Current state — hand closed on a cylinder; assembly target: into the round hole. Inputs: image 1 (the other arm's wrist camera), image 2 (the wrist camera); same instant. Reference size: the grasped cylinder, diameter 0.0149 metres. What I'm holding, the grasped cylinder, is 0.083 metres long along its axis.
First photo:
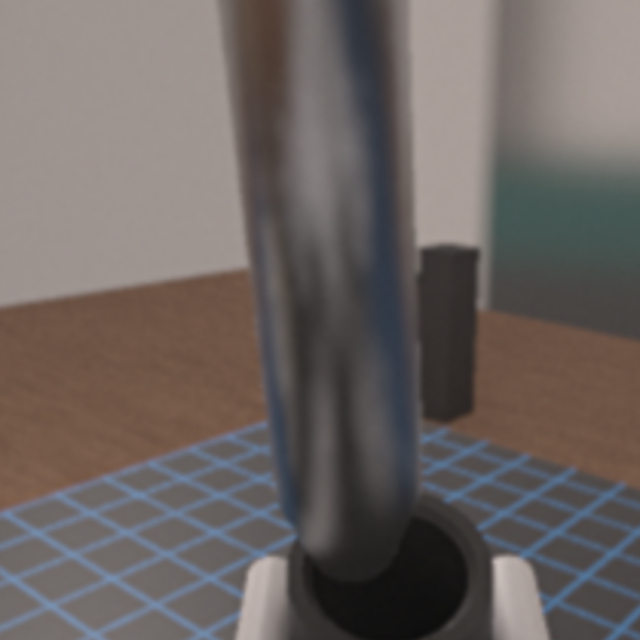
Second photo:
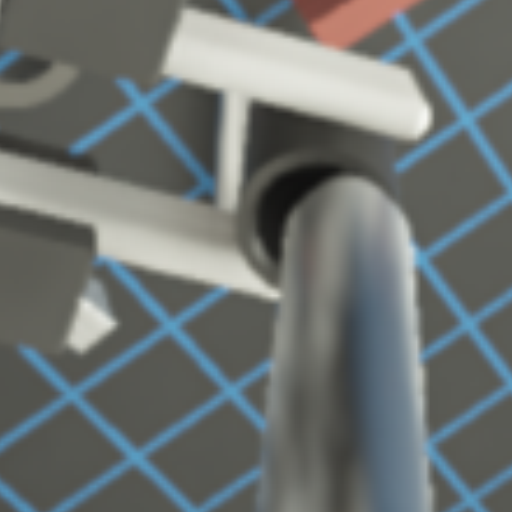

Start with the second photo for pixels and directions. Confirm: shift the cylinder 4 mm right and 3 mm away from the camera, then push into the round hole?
Not yet. That move goes the wrong way. Move the cylinder 4 mm left and 3 mm away from the camera. Then push it straight in.
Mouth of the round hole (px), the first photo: (389, 566)
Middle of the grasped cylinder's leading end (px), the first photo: (352, 543)
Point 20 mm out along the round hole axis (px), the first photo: (386, 409)
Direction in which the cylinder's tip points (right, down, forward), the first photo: [0.06, 0.90, 0.42]
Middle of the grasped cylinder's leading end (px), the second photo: (347, 209)
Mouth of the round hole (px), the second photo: (318, 227)
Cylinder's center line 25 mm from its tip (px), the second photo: (346, 312)
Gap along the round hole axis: 0 mm
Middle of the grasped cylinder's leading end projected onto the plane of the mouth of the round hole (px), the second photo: (347, 207)
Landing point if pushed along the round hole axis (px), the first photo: (353, 546)
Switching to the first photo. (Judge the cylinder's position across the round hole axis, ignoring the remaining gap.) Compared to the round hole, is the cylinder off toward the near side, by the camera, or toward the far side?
Toward the far side, 3 mm.
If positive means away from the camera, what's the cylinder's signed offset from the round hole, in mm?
+3 mm
